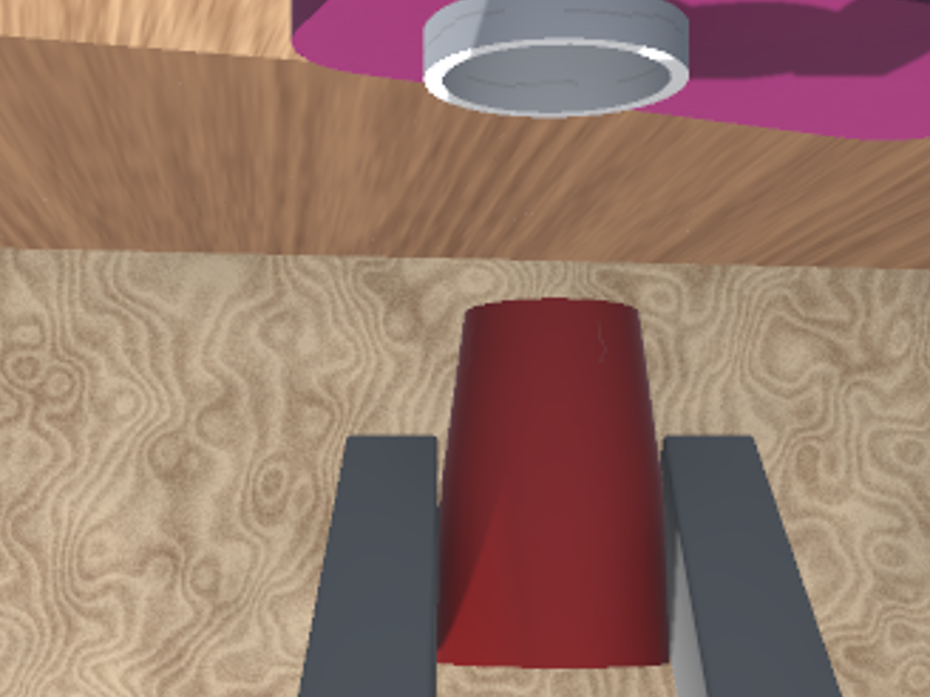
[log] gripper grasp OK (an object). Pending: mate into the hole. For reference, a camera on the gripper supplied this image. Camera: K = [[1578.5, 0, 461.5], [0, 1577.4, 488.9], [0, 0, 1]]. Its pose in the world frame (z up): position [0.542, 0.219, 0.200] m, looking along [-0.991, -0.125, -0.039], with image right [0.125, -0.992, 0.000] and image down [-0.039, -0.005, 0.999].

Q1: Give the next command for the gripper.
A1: Move the object 1 mm to the right and 5 mm toward the viewer. Then guide it straight in.

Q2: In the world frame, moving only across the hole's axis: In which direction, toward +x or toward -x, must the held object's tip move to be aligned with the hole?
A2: +x

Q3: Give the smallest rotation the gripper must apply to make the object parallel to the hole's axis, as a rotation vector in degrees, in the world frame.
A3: [0, -1, 0]

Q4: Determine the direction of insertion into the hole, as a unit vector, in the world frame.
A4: [0.00, 0.00, -1.00]

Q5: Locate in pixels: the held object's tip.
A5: (551, 313)

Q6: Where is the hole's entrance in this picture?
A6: (556, 81)

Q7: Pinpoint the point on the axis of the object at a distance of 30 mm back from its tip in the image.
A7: (551, 599)

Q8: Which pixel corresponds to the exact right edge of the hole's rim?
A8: (670, 79)

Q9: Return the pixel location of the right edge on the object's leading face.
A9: (638, 312)

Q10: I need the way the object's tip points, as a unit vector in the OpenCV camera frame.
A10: [0.00, -1.00, 0.06]

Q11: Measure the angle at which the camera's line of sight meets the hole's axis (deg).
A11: 73.3 degrees

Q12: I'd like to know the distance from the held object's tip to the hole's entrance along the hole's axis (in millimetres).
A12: 23 mm

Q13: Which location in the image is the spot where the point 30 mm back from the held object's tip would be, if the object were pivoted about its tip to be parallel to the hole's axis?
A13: (552, 599)

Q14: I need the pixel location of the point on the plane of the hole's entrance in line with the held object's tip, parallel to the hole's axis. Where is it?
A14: (550, 95)

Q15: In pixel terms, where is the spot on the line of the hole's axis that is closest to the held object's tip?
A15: (556, 306)
